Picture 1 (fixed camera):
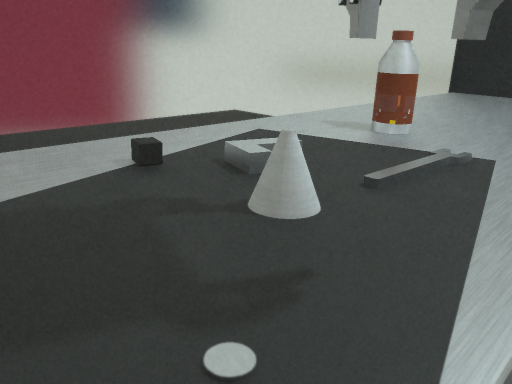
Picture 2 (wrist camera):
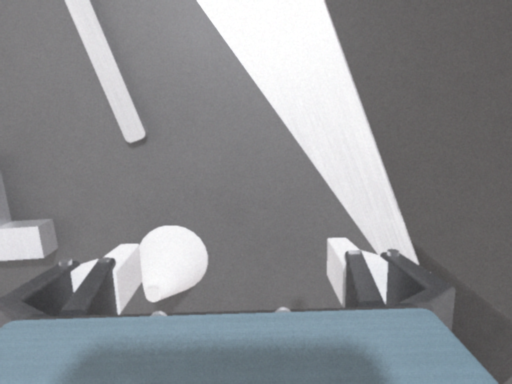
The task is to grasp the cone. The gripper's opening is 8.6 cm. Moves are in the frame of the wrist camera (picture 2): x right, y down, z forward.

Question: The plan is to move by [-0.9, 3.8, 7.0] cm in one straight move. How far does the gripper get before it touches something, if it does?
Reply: All the way
